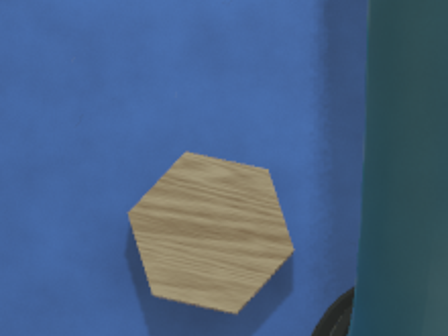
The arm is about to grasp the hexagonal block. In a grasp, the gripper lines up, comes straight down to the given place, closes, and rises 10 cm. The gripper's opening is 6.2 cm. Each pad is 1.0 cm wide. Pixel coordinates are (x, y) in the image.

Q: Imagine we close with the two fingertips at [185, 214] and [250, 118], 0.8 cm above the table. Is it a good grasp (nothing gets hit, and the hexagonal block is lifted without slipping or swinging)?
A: No
